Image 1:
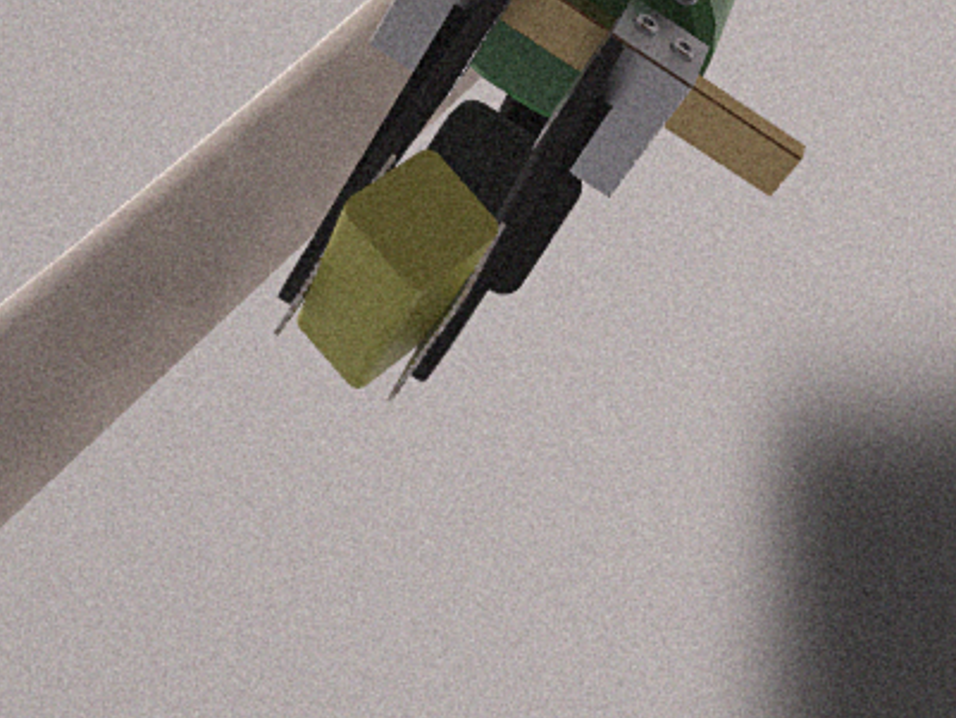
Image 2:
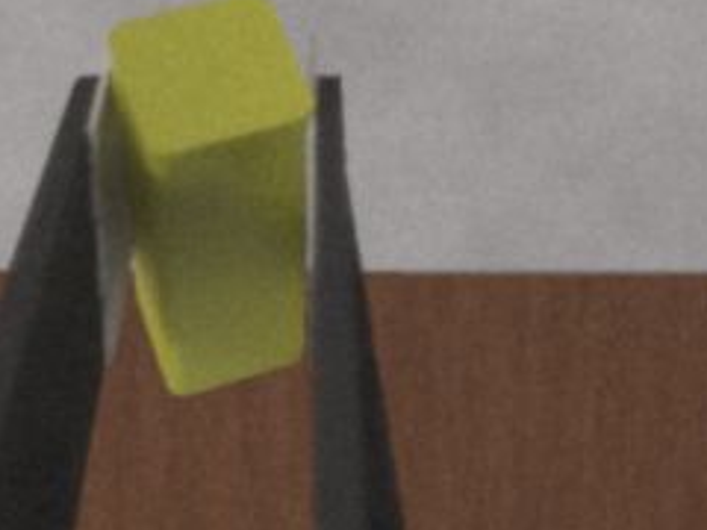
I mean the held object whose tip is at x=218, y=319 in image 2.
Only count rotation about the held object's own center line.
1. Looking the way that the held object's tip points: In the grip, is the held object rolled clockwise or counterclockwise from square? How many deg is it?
20° counterclockwise

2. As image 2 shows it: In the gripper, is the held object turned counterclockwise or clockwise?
Counterclockwise

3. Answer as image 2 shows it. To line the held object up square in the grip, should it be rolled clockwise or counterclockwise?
Clockwise

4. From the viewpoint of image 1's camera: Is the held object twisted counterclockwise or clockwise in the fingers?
Clockwise
